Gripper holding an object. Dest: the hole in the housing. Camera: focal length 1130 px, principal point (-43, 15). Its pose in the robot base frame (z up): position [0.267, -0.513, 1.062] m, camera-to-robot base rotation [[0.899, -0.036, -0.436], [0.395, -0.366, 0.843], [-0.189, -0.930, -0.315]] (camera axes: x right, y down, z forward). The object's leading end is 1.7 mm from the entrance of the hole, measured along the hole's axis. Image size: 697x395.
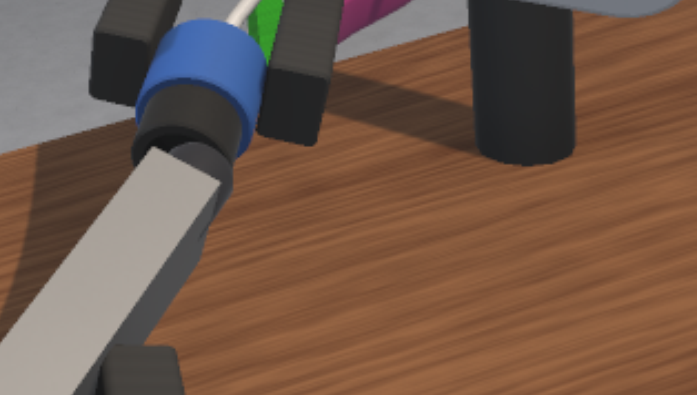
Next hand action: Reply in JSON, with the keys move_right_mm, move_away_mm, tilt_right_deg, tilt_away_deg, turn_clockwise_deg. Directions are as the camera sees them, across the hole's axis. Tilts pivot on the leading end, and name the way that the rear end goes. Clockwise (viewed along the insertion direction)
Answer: {"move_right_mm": -3.3, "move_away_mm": 2.6, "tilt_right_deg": 15, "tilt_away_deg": -10, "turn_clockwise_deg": 0}

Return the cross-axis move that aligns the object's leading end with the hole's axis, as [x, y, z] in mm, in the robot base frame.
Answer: [-4.1, 0.2, -1.2]

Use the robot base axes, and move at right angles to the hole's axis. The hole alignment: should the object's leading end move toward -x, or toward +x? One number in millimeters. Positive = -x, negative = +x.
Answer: +4

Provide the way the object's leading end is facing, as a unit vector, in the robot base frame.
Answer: [0.31, 0.92, 0.24]

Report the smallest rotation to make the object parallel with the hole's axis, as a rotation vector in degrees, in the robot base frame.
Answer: [-4, -3, 18]

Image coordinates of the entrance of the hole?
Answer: (180, 163)

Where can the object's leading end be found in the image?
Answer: (206, 165)

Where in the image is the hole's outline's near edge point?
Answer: (187, 136)

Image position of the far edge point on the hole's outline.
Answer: (172, 190)

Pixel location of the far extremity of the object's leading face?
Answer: (201, 182)

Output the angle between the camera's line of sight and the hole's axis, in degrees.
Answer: 42°

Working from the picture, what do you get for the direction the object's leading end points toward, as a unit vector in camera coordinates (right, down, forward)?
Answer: [0.59, -0.57, 0.57]

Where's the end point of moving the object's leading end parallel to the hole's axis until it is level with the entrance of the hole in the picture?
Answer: (208, 157)
